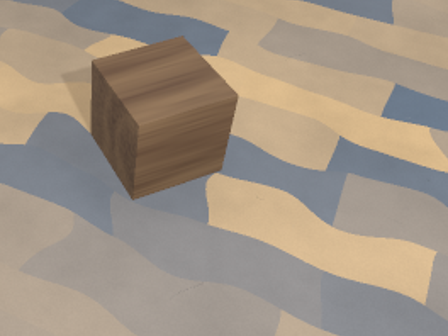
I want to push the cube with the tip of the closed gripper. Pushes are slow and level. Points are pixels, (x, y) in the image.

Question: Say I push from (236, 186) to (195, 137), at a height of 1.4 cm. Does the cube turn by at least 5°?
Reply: Yes.
